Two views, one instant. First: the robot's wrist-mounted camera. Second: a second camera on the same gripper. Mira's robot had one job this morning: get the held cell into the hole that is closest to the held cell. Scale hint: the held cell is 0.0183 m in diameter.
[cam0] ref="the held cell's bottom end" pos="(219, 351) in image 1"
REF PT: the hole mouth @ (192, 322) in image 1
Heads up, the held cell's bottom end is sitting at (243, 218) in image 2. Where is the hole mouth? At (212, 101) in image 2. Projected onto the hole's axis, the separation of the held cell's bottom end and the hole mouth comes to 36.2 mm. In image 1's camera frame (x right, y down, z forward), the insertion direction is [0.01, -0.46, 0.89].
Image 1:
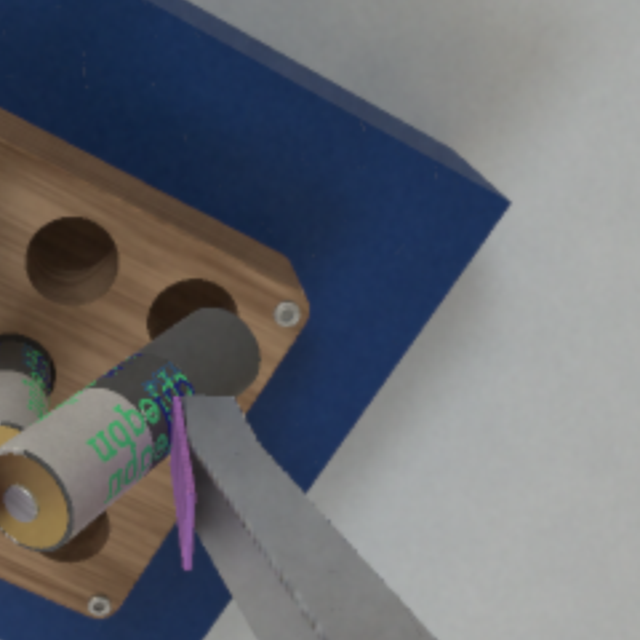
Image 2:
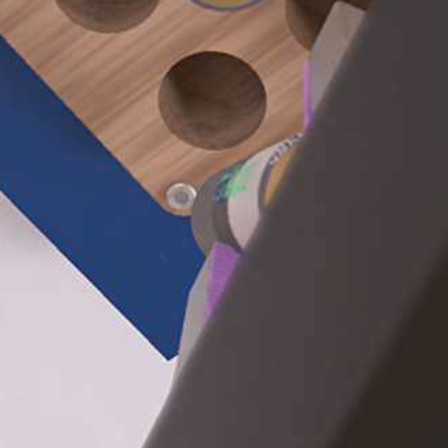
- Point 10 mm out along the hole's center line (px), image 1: (196, 339)
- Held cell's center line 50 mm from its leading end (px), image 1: (77, 460)
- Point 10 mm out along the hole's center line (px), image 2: (209, 124)
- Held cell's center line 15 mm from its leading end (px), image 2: (259, 214)
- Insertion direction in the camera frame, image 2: [0.01, -0.46, 0.89]
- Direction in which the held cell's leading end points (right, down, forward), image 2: [-0.19, 0.07, 0.98]
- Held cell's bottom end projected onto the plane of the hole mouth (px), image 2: (250, 126)
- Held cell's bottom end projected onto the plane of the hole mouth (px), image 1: (202, 285)
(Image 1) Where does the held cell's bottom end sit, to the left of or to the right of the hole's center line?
Right
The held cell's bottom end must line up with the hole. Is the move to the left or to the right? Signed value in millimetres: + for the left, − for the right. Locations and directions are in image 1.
4
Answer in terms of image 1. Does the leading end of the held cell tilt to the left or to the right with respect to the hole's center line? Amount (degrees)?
Right, 33 deg
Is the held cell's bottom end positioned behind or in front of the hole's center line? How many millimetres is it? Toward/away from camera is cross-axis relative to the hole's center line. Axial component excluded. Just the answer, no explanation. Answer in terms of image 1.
In front, 8 mm
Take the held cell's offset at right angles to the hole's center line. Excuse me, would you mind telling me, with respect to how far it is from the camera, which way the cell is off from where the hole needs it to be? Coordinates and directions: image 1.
Too near the camera
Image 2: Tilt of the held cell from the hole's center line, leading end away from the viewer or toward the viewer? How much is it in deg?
Away, 32 deg
